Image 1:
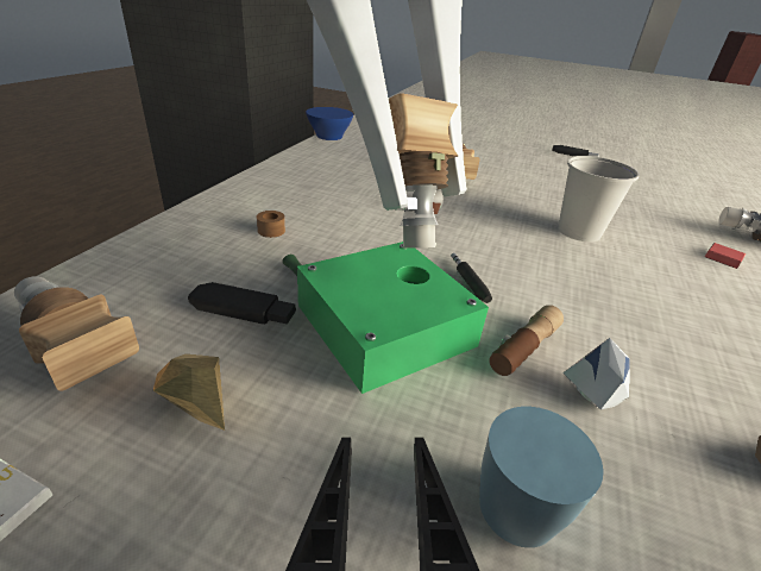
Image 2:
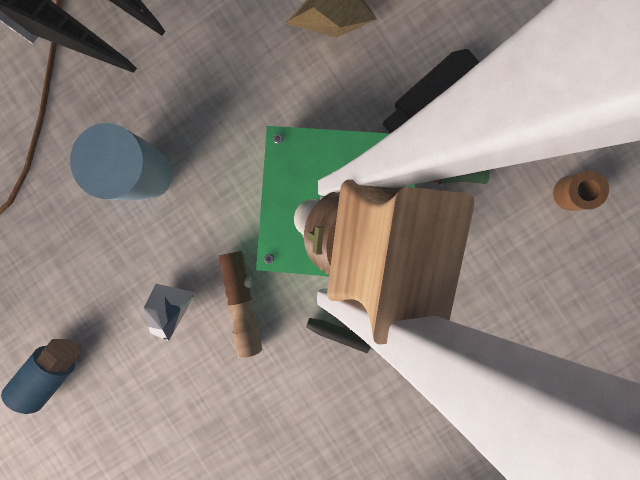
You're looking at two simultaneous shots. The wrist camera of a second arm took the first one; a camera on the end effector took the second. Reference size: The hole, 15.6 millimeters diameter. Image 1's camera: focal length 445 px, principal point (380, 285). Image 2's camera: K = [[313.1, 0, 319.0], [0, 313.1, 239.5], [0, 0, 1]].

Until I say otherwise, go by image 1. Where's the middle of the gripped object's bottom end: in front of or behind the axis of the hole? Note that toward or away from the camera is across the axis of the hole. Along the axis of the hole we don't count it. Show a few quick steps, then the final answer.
Leading end at (419, 247), hole at (413, 274)
Gap along the axis ≈ 22.9 mm
Pushed straight in, it lands at (413, 291)
Its miss has a component of 16.7 px toward the viewer
Scale that way ≈ 1.18 px/mm
Offset = 16.7 / 1.18 = 14.2 mm
=> In front
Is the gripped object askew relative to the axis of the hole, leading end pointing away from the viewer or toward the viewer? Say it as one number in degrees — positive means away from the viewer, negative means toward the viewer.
-29
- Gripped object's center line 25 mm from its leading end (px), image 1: (418, 188)
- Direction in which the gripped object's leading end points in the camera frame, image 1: [0.03, 1.00, 0.09]
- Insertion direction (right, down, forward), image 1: [-0.08, 0.82, 0.56]
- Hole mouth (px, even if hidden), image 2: (340, 241)
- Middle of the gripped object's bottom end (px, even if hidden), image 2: (311, 217)
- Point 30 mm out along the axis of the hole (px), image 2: (341, 243)
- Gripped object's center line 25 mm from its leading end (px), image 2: (343, 232)
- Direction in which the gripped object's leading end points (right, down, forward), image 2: [-0.40, -0.24, 0.88]
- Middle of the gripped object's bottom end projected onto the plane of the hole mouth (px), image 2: (315, 219)
